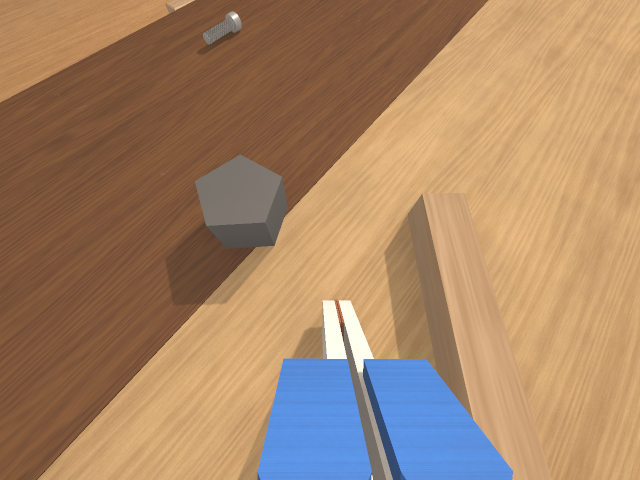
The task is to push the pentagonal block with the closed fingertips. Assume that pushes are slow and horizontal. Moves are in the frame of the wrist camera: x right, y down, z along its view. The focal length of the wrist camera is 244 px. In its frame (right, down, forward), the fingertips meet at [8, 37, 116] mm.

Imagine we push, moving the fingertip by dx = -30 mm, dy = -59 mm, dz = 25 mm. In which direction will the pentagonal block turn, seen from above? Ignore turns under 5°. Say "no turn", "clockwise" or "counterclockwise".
counterclockwise

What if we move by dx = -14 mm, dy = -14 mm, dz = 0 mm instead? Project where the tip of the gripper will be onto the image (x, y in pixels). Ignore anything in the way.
[305, 286]

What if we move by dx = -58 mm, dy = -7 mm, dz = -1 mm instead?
[213, 303]
